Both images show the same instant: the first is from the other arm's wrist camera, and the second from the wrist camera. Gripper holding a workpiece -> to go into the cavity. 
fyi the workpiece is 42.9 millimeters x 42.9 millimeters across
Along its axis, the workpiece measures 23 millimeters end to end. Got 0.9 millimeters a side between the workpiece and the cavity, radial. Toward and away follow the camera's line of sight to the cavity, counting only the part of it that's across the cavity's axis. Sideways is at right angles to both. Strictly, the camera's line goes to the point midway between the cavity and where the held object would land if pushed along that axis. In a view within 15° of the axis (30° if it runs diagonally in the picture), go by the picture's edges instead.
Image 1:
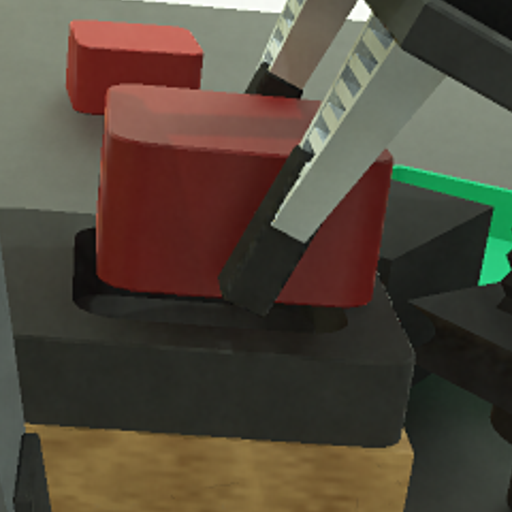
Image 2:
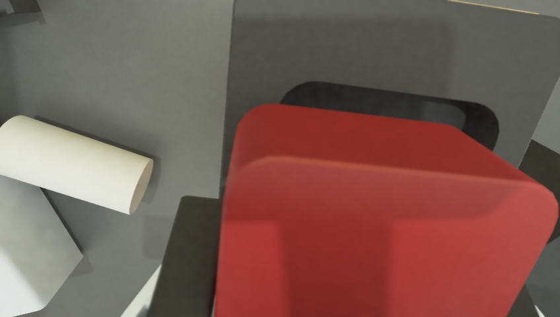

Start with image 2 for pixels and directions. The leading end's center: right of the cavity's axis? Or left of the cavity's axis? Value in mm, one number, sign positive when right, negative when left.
-8.0
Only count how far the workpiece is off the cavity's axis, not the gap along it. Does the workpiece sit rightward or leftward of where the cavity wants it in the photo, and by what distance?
Leftward, 8.0 mm
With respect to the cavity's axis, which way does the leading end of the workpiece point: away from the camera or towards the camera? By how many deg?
Towards, 1°
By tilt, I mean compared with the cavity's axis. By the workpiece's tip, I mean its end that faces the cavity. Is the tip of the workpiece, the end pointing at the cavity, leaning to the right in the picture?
No
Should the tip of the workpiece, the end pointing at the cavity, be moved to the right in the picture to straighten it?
Yes
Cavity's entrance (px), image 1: (205, 276)
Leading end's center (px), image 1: (227, 258)
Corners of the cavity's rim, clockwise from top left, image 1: (74, 223), (318, 243), (354, 336), (71, 315)
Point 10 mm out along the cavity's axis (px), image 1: (211, 219)
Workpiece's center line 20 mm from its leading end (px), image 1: (241, 136)
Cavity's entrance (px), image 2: (370, 194)
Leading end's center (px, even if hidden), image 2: (337, 216)
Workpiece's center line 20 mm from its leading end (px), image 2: (363, 292)
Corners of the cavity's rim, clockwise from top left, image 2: (281, 75), (511, 107), (437, 283), (255, 265)
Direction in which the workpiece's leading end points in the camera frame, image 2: [-0.05, -0.42, 0.91]
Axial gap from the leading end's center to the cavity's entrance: 6.2 mm
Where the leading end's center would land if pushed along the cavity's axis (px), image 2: (332, 200)
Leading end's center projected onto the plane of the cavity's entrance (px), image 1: (222, 294)
